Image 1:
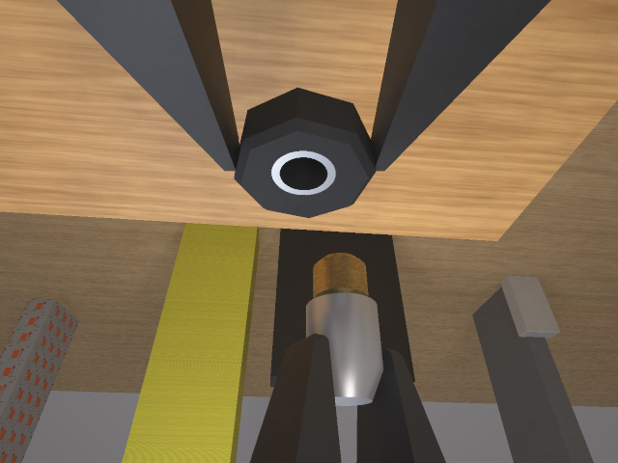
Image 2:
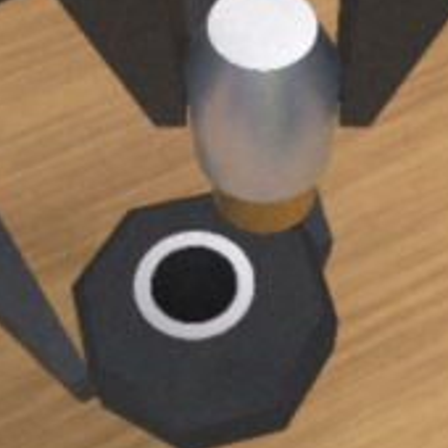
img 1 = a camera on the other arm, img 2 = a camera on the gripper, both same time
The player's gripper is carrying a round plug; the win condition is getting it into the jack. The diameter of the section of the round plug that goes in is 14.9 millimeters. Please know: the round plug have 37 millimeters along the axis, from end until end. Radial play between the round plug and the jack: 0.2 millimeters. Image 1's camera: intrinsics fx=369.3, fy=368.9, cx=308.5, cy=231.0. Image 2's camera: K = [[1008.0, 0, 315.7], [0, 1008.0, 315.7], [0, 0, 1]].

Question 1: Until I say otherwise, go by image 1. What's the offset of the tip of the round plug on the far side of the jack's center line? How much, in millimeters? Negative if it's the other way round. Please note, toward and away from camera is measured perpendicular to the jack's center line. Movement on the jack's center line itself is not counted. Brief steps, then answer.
Image 1: tip at [339, 261], jack at [303, 174]
Image 2: tip at [264, 195], jack at [194, 284]
Let g be the gap along the axis, d the offset away from image 1's camera, and s the offset to the right in image 1
s ≈ 10.3 mm
In image 1 it looks 24.7 mm out along the axis: 0.74 g + 0.68 d - 0.04 s = 24.7
In image 2 it looks 11.3 mm out along the axis: 0.45 g - 0.81 d + 0.38 s = 11.3
Solving: g = 28.0 mm, d = 6.4 mm
Final answer: 6.4
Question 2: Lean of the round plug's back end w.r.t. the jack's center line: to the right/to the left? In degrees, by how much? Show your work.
Tip at [339, 261]
30 mm back along its center line: [344, 369]
If it were straight, that would be at [344, 369]
The difference has a component of 0.0 px to the left
At about 4.12 px/mm, that's 0.0 / 4.12 = 0.0 mm
Its back end leans asin(0.0 / 30) = 0° that way
Final answer: 0 deg
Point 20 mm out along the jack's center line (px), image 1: [302, 226]
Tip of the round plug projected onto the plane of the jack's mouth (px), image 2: [265, 281]
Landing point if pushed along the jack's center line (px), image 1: [335, 187]
